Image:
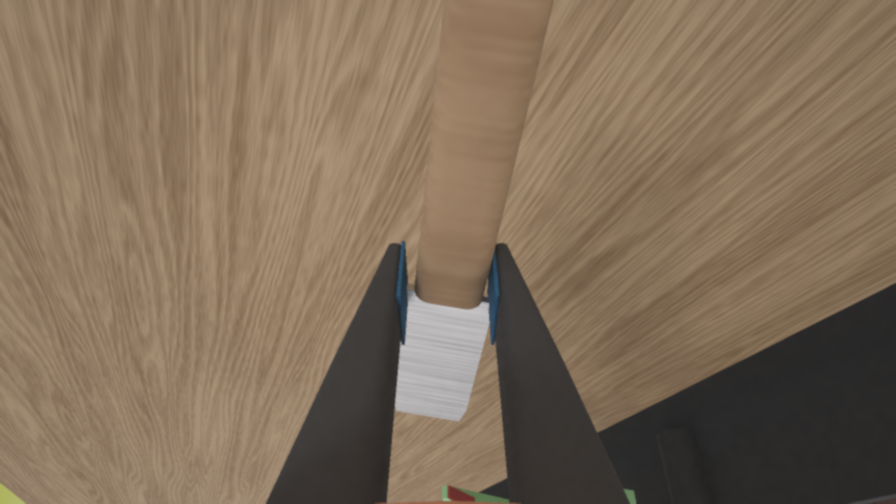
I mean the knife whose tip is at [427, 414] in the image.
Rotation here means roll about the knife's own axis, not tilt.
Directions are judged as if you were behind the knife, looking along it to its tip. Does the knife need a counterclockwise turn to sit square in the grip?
yes
